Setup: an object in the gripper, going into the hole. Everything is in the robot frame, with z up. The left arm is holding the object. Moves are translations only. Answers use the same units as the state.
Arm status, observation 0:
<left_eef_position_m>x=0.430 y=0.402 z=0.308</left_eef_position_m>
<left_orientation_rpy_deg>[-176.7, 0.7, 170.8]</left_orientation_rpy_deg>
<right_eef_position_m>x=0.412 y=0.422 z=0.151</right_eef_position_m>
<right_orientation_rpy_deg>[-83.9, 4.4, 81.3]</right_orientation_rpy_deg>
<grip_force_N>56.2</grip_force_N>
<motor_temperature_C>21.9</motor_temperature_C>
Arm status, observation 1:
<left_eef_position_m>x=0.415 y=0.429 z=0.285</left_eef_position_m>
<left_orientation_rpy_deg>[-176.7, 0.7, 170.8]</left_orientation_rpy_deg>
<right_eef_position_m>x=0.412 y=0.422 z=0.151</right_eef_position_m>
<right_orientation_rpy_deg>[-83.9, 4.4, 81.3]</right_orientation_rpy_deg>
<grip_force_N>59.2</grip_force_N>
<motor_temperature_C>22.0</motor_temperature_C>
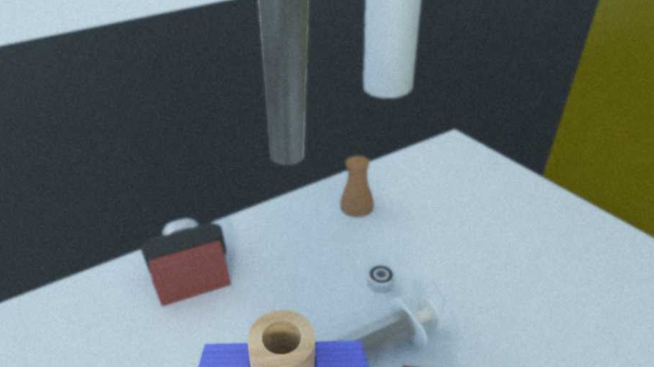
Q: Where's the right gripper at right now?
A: x=0.412 y=0.422 z=0.151
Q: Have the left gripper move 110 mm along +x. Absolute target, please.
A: x=0.525 y=0.429 z=0.285
